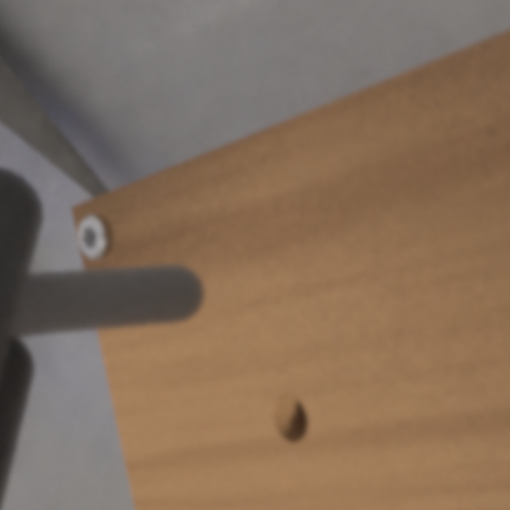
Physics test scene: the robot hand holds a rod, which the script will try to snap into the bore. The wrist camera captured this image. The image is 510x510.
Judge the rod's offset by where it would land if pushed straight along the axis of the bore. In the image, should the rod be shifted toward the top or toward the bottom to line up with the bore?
Toward the bottom
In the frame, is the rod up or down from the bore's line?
It's up from the line in the frame.
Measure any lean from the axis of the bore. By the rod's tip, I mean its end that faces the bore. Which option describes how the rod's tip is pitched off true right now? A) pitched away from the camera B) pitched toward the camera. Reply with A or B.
B
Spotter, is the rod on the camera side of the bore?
Yes
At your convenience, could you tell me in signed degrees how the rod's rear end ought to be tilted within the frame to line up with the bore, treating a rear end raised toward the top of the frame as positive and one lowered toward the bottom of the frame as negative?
-4.8°
